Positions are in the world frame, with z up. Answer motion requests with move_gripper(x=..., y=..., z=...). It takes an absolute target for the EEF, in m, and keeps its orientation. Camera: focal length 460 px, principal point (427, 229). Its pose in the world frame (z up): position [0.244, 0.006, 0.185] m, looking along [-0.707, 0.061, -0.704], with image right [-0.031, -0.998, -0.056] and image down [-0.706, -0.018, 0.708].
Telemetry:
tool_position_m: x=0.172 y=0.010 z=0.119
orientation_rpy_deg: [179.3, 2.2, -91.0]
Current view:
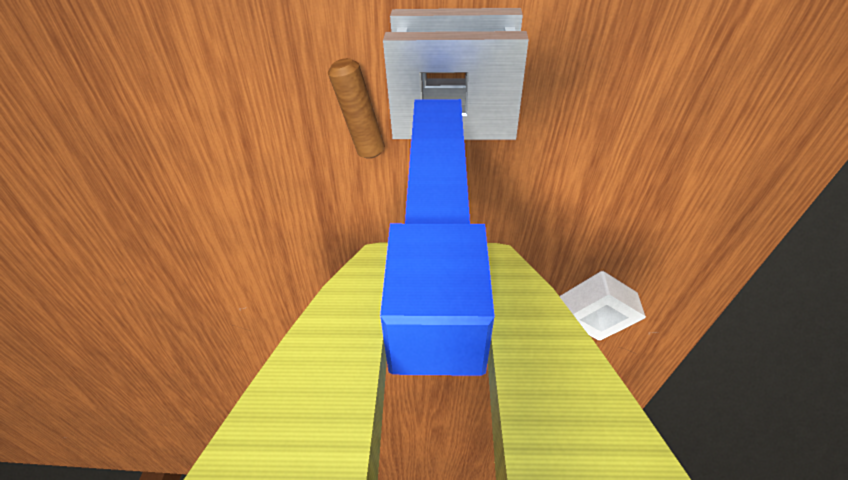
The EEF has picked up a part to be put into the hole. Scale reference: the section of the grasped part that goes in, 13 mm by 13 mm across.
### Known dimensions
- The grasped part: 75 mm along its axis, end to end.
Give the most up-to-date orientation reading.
[179.3, 2.2, -91.0]

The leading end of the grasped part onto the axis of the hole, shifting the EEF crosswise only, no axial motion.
move_gripper(x=0.174, y=0.009, z=0.119)

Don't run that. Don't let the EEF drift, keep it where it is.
move_gripper(x=0.172, y=0.010, z=0.119)
